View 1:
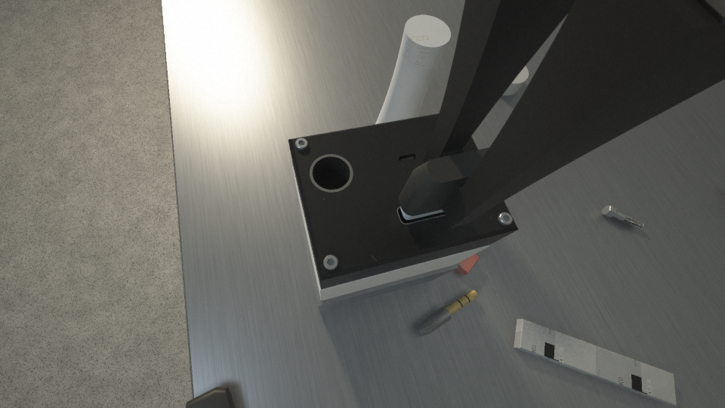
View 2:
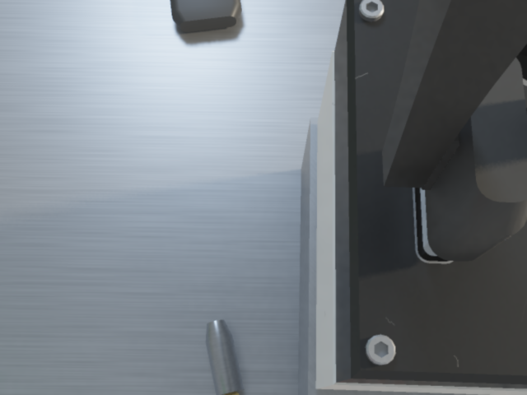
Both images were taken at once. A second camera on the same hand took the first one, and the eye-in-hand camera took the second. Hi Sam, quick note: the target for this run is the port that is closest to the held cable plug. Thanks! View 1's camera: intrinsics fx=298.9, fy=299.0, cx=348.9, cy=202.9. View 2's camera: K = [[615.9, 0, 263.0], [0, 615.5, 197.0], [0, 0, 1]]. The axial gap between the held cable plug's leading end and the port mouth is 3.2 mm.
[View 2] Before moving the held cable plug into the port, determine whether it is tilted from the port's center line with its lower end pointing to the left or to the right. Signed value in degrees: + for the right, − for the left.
0.1

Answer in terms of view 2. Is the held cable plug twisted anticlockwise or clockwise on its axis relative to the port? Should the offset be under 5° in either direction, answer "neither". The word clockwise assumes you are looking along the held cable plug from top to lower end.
neither
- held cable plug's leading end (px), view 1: (430, 206)
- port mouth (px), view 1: (428, 209)
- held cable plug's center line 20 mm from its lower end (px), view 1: (448, 185)
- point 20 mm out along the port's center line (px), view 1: (445, 189)
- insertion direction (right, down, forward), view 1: [-0.08, 0.40, 0.91]
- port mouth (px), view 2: (433, 199)
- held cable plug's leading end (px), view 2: (437, 194)
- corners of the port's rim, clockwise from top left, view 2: (412, 141), (448, 142), (456, 262), (417, 260)
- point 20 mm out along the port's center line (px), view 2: (463, 165)
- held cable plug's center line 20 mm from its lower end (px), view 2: (468, 158)
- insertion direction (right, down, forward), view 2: [-0.01, 0.32, 0.95]
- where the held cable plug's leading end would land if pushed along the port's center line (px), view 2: (433, 199)
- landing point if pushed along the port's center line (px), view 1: (428, 209)

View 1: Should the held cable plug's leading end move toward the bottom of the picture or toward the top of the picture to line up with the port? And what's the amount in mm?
0.0 mm
